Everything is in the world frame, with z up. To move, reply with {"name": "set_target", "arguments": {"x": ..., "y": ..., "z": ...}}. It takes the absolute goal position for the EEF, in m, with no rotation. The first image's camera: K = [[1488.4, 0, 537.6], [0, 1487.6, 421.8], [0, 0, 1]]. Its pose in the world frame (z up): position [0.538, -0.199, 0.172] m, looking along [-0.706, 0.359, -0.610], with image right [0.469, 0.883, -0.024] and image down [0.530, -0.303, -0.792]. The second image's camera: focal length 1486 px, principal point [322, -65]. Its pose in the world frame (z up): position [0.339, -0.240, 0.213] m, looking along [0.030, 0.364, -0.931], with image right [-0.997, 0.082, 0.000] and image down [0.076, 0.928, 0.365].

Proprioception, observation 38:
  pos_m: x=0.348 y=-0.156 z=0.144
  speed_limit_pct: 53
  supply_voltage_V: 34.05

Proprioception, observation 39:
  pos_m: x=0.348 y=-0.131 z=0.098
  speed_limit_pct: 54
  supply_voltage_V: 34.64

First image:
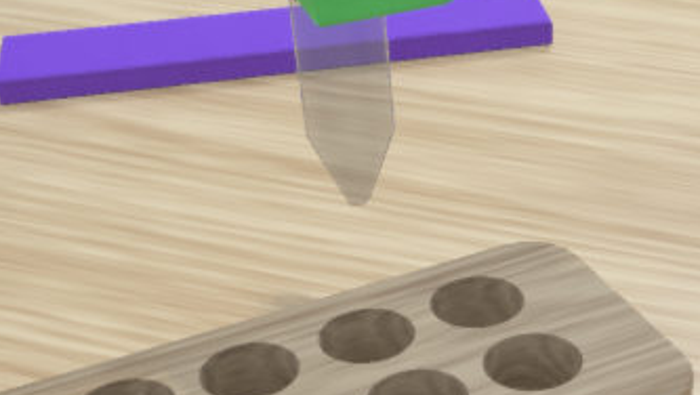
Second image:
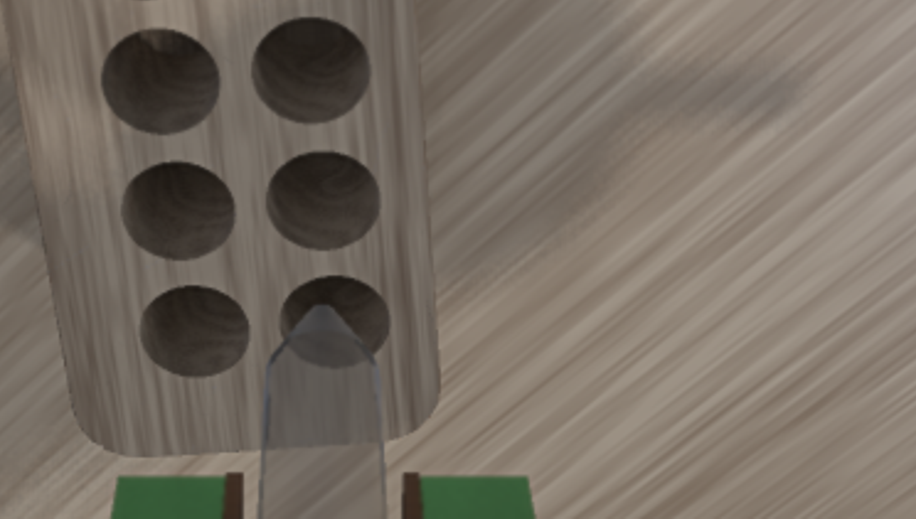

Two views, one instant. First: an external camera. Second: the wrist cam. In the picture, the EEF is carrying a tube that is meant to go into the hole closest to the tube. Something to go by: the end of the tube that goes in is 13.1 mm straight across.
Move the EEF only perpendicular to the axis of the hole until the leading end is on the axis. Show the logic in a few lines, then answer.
Now at x=0.348 y=-0.131 z=0.098
Move by x=0.000 y=-0.001 z=0.000
x: 0.348 + 0.000 = 0.348
y: -0.131 - 0.001 = -0.132
z: 0.098 + 0.000 = 0.098
So: {"name": "set_target", "arguments": {"x": 0.348, "y": -0.132, "z": 0.098}}
